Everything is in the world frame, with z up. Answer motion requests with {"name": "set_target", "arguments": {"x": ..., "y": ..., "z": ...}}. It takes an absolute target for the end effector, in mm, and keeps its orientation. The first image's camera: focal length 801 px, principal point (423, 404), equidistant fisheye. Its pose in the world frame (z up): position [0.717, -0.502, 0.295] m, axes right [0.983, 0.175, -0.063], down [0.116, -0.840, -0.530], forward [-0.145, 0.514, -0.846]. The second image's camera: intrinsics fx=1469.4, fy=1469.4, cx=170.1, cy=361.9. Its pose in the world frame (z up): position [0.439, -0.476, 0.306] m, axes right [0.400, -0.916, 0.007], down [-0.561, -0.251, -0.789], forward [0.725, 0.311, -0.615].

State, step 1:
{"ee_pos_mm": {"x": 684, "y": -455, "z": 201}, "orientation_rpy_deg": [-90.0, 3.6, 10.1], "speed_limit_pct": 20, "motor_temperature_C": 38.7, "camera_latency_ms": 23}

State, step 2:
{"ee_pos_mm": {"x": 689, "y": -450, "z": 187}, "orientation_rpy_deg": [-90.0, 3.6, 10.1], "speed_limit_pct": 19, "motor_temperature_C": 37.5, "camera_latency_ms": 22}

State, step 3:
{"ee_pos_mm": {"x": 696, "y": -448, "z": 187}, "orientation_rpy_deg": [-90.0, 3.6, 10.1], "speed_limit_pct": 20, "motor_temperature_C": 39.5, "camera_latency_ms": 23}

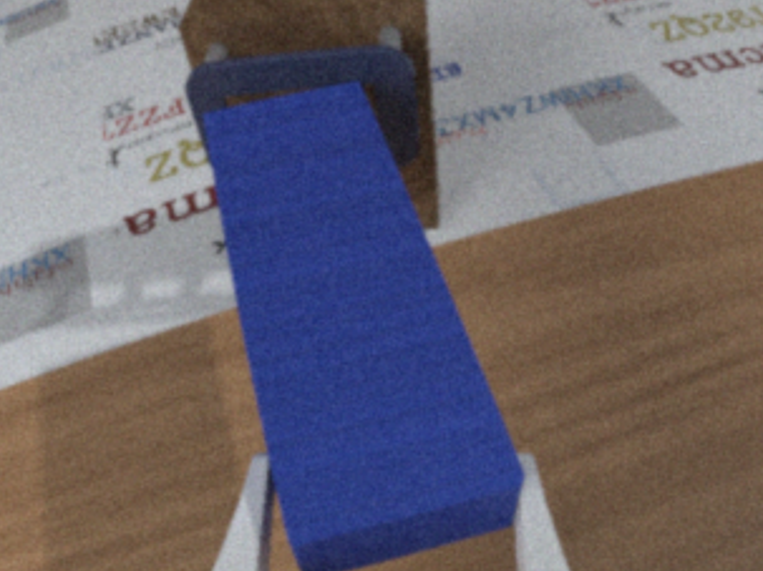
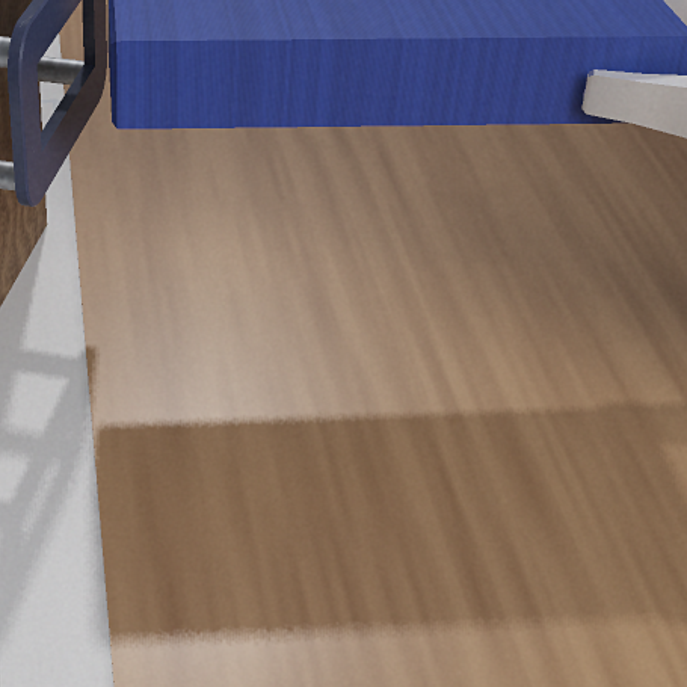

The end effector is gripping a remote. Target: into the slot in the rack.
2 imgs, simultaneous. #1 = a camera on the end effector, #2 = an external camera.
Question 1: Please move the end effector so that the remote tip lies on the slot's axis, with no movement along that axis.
{"name": "set_target", "arguments": {"x": 698, "y": -448, "z": 181}}
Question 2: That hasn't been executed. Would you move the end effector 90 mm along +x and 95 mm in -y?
{"name": "set_target", "arguments": {"x": 786, "y": -543, "z": 187}}
